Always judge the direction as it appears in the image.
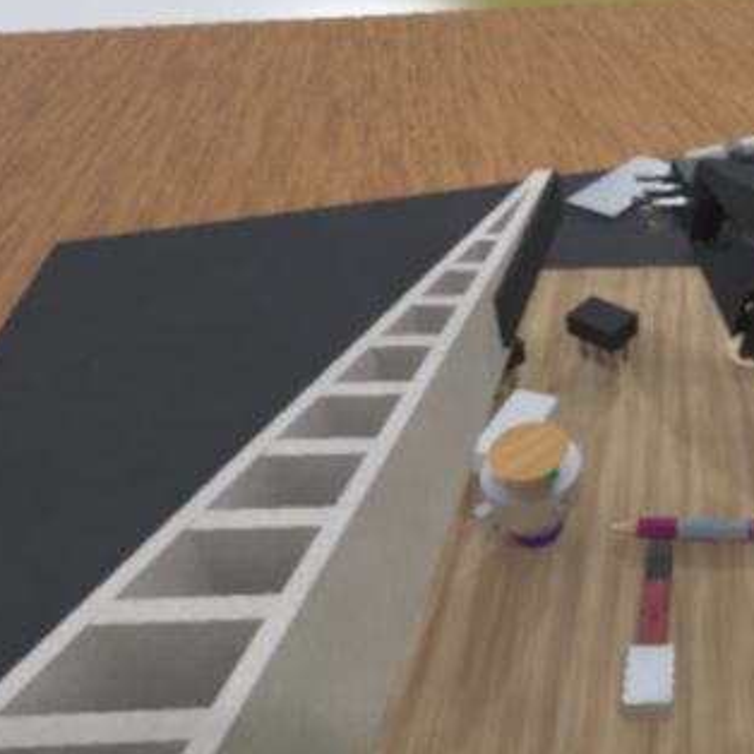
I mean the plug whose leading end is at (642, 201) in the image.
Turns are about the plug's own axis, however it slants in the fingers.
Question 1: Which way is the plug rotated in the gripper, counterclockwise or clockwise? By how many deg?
0°

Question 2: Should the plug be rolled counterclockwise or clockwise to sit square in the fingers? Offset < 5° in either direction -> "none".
none
